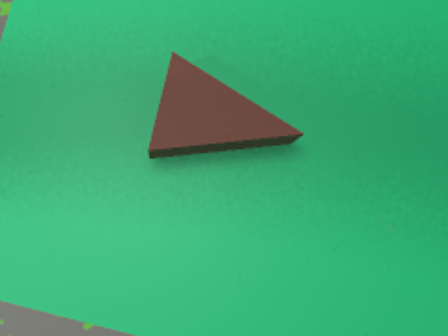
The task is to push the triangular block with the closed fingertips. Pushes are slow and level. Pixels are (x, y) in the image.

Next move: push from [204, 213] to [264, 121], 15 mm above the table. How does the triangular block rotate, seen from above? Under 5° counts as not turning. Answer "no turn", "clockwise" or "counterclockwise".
counterclockwise
